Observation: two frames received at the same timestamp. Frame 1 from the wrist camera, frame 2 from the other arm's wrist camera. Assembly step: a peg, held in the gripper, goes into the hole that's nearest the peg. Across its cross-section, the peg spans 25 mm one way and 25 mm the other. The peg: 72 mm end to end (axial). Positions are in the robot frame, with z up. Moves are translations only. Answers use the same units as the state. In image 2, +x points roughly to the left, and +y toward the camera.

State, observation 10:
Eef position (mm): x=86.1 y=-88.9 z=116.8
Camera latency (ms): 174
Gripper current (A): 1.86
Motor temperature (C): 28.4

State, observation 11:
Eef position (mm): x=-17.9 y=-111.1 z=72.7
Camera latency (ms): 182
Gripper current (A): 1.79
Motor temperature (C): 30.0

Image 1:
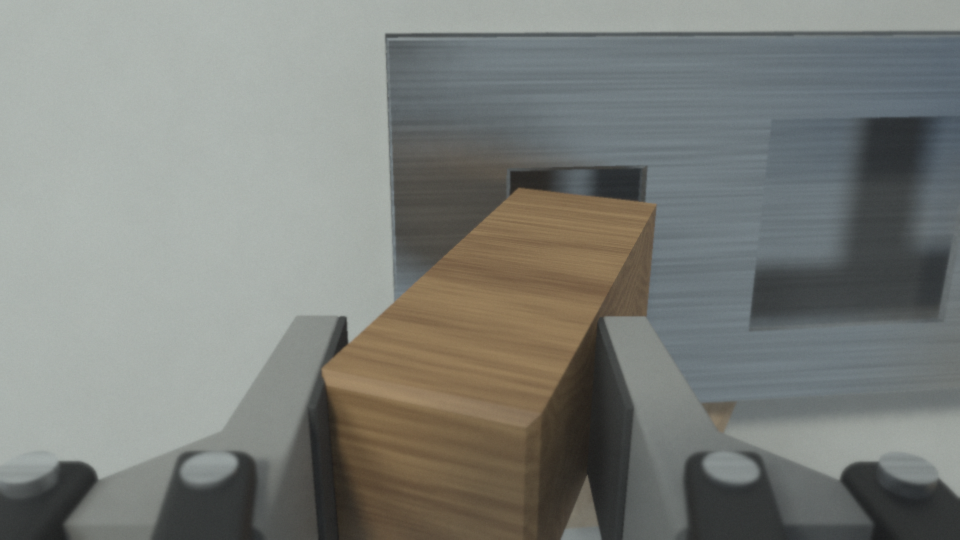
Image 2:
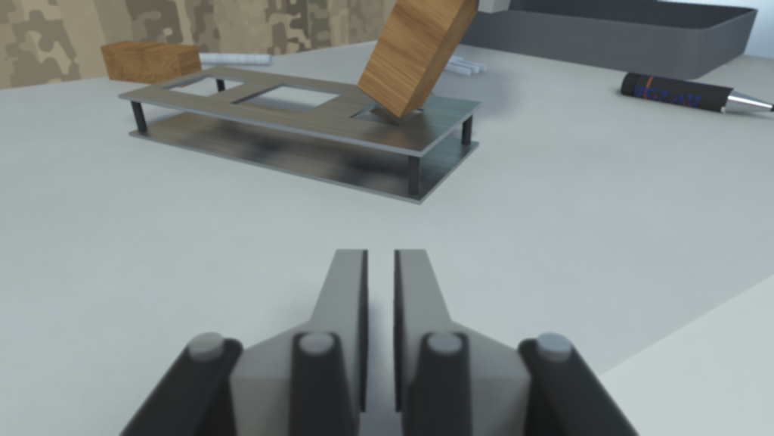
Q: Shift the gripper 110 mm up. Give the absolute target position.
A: x=-17.9 y=-111.1 z=182.7
